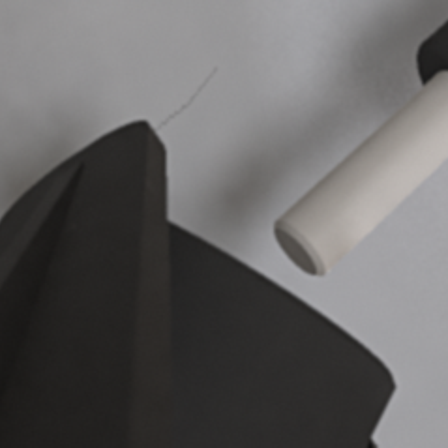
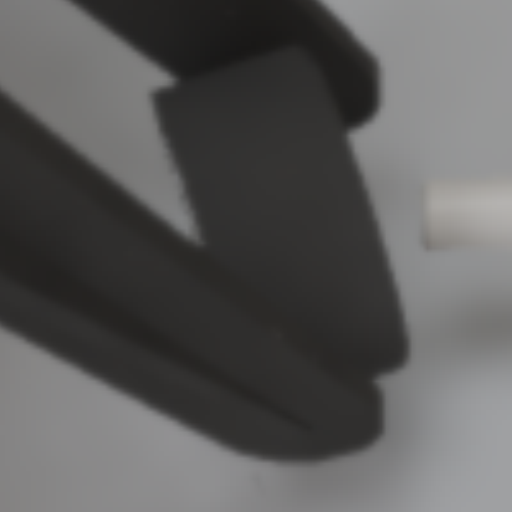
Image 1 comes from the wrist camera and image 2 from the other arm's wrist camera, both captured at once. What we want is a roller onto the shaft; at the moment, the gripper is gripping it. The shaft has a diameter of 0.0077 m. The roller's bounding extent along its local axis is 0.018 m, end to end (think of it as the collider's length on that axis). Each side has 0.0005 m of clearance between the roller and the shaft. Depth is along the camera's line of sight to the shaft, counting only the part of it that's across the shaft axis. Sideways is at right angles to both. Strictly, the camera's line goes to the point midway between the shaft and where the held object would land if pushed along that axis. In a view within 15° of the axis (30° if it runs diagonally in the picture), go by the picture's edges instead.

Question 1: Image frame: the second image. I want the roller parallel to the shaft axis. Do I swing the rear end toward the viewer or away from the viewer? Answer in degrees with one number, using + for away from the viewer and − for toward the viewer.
10
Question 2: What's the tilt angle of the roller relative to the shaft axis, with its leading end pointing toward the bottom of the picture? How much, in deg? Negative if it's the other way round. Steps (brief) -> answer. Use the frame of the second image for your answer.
Leading end at (354, 204)
10 mm back along its center line: (268, 233)
If it were straight, that would be at (264, 208)
The difference has a component of 25.3 px toward the bottom of the picture
At about 9.05 px/mm, that's 25.3 / 9.05 = 2.8 mm
Its rear end leans asin(2.8 / 10) = 16° that way, so its leading end points toward the top of the picture
Final answer: -16
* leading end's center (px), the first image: (236, 286)
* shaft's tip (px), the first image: (295, 251)
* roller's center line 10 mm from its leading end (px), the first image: (187, 371)
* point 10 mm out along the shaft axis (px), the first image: (228, 314)
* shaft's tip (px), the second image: (422, 215)
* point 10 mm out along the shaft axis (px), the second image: (332, 219)
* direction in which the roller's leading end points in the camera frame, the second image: [0.92, -0.31, 0.23]
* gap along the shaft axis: 7.6 mm
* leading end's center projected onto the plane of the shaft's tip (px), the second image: (422, 202)
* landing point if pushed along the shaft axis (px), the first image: (286, 239)
